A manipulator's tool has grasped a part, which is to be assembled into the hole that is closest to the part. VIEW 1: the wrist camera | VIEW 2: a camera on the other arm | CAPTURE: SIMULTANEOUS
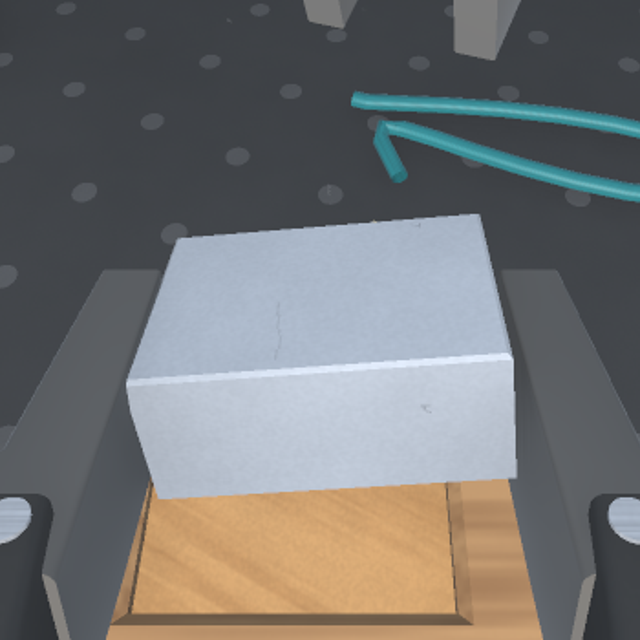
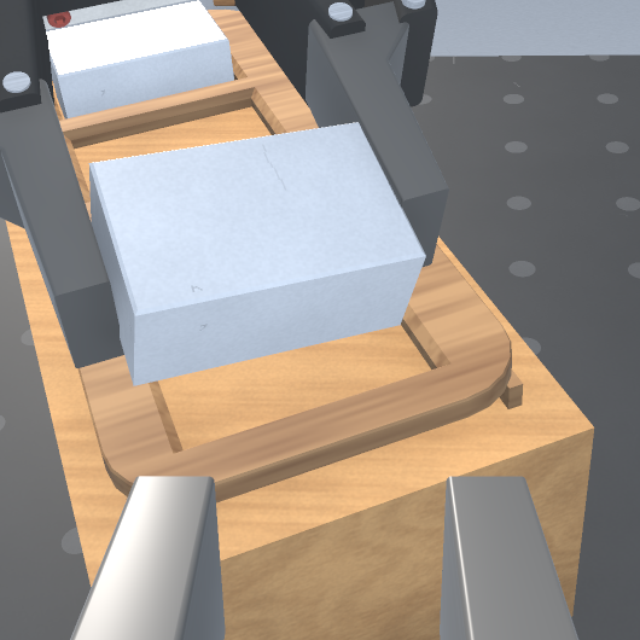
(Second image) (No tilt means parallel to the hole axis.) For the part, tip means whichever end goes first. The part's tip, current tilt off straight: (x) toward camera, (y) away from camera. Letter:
y
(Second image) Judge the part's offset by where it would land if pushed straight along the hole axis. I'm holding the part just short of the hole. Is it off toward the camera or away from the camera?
It's off toward the camera.
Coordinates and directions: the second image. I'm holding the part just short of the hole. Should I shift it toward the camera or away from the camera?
I should shift it away from the camera.
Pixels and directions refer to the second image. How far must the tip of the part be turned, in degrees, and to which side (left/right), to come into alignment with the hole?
10 degrees, right
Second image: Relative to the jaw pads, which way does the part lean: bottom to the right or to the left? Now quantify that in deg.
6° left
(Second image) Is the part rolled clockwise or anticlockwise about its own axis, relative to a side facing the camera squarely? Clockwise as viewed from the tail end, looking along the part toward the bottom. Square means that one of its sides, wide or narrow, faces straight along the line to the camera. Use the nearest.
Anticlockwise
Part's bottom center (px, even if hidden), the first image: (339, 401)
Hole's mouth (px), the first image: (297, 492)
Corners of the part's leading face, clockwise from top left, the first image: (205, 343), (481, 322), (511, 477), (164, 498)
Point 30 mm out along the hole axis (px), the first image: (286, 415)
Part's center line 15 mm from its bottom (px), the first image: (326, 324)
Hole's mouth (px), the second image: (285, 345)
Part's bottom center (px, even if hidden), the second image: (245, 284)
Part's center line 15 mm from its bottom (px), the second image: (254, 232)
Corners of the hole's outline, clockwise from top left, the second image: (141, 331), (370, 265), (437, 360), (181, 442)
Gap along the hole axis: 22 mm
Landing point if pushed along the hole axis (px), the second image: (259, 374)
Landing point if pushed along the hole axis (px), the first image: (340, 457)
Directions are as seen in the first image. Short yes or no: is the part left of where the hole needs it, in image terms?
No
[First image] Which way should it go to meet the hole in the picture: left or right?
Left
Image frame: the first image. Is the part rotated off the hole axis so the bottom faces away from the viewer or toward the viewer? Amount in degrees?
20° toward
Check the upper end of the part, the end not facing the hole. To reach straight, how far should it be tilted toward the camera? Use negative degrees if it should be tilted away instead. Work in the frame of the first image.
20°
